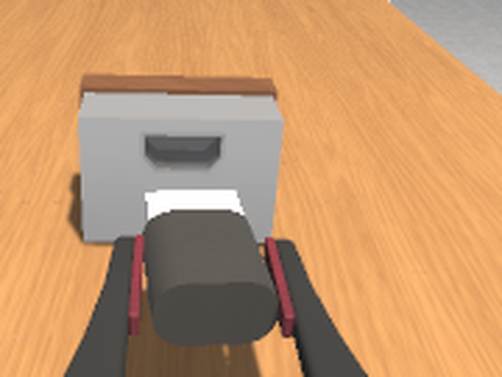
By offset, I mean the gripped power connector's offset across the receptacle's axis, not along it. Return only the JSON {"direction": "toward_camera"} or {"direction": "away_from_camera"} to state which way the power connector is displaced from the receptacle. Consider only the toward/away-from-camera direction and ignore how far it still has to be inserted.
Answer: {"direction": "toward_camera"}
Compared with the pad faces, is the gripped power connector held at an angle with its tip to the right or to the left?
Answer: Left
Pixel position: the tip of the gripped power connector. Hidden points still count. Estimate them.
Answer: x=189, y=208
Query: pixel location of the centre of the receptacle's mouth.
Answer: x=182, y=152
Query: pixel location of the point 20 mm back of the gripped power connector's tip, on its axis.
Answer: x=199, y=248
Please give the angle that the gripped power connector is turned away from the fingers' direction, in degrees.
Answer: 5
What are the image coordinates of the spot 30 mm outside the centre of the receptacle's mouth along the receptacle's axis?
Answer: x=187, y=195
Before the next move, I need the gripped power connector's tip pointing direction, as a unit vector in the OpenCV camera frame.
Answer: [-0.10, -0.51, 0.85]
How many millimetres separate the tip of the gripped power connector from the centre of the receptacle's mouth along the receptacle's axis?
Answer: 40.2 mm
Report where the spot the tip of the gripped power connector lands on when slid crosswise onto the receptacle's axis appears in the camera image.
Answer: x=189, y=213
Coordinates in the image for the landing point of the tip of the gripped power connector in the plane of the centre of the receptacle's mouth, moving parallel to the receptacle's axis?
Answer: x=183, y=148
